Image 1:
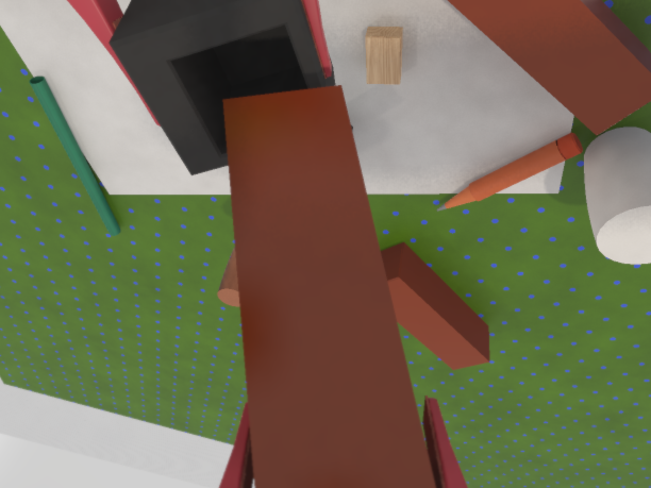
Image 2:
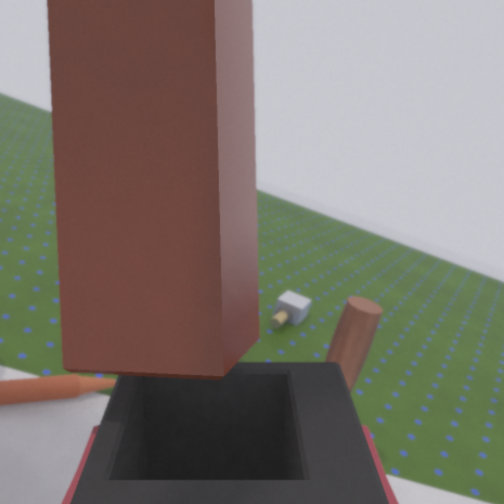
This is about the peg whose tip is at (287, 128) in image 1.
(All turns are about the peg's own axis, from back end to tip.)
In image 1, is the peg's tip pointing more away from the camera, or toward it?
Away
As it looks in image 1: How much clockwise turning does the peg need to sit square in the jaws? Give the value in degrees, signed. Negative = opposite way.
-1
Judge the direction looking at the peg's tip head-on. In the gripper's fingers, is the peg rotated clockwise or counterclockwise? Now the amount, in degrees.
1 degree counterclockwise
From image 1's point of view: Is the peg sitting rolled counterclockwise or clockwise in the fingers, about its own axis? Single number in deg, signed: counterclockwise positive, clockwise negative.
-1
